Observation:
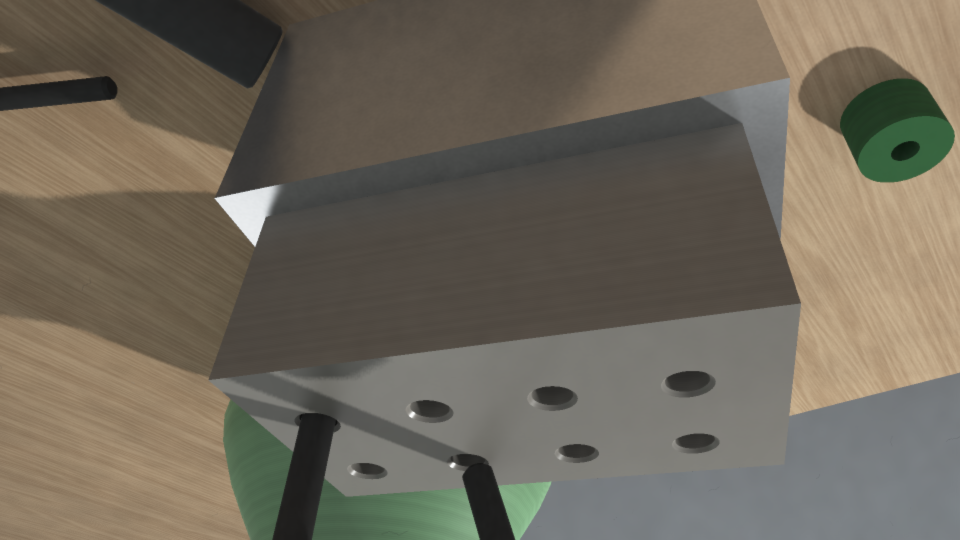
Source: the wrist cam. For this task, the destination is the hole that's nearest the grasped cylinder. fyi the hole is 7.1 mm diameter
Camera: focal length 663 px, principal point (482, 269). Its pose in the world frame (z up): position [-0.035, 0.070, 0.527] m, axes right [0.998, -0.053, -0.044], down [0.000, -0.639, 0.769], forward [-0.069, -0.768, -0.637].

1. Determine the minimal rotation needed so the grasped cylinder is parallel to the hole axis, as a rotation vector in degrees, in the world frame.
[8, -18, 0]
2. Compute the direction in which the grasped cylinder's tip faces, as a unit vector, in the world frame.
[-0.32, -0.13, -0.94]
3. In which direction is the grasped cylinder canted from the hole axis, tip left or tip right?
left
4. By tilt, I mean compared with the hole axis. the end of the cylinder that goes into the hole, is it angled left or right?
left
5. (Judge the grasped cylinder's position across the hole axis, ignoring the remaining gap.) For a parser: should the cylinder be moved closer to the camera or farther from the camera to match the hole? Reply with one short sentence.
It should be moved closer to the camera.
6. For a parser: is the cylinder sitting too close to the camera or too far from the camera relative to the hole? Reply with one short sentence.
It is too far from the camera.
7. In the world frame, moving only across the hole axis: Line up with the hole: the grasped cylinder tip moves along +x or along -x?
-x
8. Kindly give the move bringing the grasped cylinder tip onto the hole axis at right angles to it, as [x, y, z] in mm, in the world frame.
[-1.7, 1.1, 0.0]
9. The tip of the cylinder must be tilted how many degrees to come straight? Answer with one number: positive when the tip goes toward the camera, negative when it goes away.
+10°
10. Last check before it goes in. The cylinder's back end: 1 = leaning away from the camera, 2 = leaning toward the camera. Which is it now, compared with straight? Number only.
2
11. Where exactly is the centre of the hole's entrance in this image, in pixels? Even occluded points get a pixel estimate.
(467, 462)
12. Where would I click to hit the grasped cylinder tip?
(476, 469)
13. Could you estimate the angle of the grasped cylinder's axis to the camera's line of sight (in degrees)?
59 deg
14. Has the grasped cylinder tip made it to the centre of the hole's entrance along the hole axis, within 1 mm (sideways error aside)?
yes
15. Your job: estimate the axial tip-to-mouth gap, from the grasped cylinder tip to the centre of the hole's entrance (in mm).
0.9 mm
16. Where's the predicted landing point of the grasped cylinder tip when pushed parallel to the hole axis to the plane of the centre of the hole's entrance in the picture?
(476, 465)
